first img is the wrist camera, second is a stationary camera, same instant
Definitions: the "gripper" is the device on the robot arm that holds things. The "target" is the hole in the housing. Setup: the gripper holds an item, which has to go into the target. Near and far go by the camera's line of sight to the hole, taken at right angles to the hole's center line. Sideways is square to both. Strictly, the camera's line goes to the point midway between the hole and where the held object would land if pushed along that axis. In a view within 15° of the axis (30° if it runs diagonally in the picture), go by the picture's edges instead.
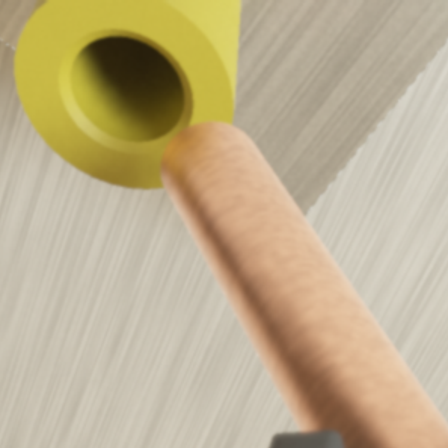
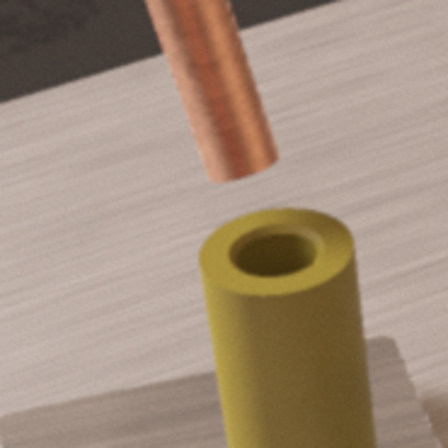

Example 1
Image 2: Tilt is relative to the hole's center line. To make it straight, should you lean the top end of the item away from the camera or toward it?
toward
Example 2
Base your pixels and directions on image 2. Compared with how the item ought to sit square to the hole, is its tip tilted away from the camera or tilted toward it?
Toward it
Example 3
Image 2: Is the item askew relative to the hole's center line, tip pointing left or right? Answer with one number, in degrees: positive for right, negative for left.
10.7
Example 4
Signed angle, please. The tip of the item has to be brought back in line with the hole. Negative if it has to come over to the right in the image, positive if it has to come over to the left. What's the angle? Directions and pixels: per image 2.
10.7°
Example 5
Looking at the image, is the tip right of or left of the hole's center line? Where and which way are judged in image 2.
Left
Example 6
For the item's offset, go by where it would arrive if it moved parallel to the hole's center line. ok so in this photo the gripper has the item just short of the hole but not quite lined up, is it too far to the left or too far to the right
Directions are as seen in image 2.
too far to the left
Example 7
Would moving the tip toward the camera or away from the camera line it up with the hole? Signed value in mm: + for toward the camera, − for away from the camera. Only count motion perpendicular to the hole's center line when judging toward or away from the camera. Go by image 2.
10.6
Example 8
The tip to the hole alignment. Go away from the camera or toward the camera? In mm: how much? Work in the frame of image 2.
10.6 mm toward
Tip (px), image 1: (211, 169)
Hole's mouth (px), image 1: (127, 94)
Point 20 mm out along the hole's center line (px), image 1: (110, 163)
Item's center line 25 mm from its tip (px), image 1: (277, 274)
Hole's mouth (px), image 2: (276, 250)
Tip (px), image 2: (244, 166)
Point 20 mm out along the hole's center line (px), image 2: (261, 141)
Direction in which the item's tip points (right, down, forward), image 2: [0.29, 0.86, 0.42]
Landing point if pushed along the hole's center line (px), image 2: (251, 217)
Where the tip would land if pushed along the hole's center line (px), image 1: (214, 137)
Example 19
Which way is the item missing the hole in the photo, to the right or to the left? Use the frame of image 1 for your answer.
It's missing it to the right.
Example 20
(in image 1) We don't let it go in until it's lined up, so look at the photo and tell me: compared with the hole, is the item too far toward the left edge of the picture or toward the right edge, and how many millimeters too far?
Toward the right edge, 10.8 mm
